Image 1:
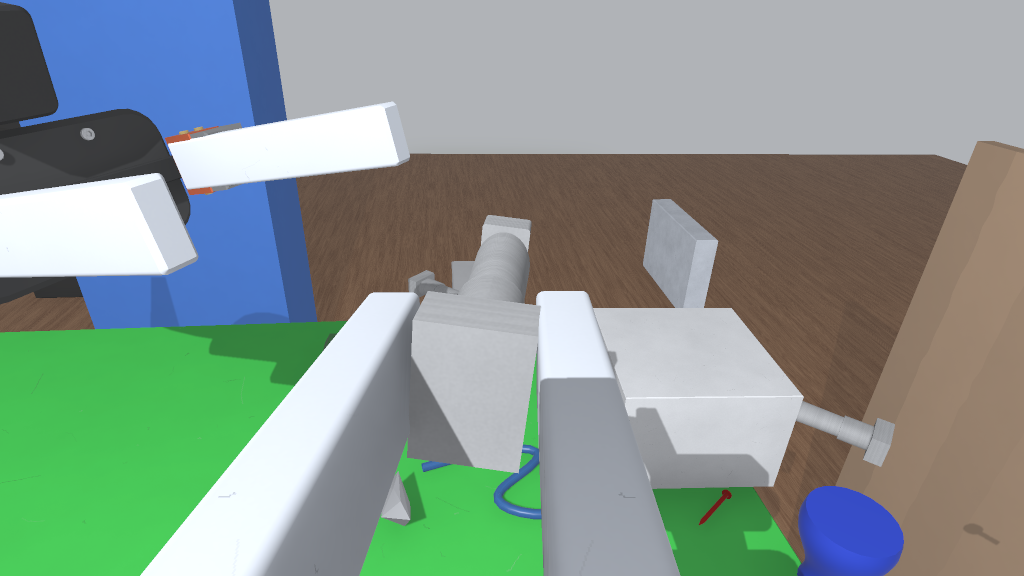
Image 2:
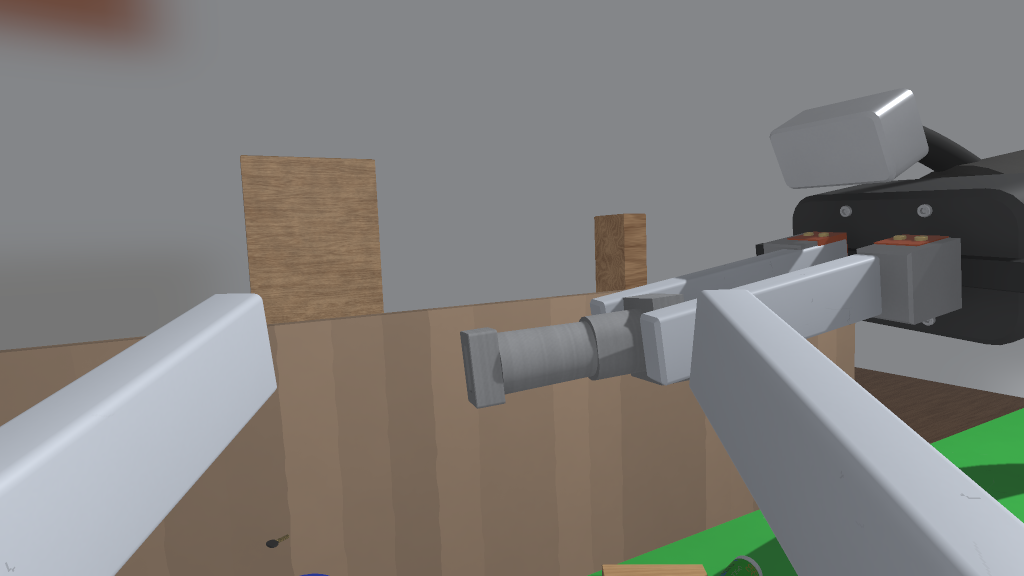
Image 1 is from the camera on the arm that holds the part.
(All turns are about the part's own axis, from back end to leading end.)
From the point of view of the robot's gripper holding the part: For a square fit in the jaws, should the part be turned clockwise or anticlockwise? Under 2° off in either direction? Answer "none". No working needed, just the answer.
anticlockwise

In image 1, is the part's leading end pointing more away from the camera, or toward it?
away

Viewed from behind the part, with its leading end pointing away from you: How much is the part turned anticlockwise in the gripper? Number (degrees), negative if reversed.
-7
